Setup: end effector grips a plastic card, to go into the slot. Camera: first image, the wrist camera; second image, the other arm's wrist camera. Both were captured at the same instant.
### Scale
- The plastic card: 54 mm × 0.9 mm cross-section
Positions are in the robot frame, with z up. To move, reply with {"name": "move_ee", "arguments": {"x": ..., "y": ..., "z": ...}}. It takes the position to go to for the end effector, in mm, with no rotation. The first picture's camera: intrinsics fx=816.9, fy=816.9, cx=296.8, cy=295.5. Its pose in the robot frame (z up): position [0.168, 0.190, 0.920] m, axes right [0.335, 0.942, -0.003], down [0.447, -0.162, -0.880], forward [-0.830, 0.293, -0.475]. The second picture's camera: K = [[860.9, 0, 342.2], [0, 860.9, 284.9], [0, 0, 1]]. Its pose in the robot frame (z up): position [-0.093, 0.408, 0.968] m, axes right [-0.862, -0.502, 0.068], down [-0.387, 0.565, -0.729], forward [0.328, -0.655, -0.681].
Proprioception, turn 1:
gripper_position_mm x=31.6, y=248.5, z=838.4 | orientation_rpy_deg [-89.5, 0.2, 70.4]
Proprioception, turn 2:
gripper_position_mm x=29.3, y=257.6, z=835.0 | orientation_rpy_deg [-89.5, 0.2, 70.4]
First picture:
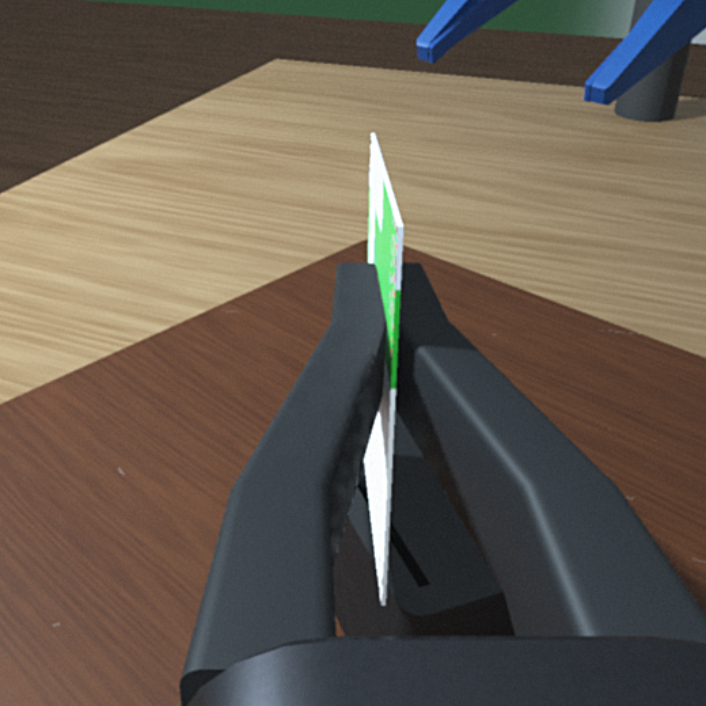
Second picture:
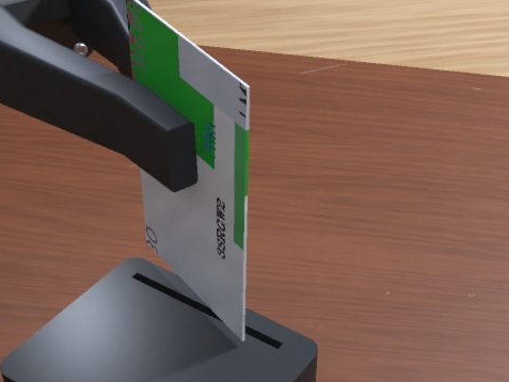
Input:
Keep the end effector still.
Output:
{"name": "move_ee", "arguments": {"x": 29.3, "y": 257.6, "z": 835.0}}

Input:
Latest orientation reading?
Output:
[-89.5, 0.2, 70.4]

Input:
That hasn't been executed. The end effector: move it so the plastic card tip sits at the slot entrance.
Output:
{"name": "move_ee", "arguments": {"x": 22.4, "y": 260.8, "z": 832.5}}
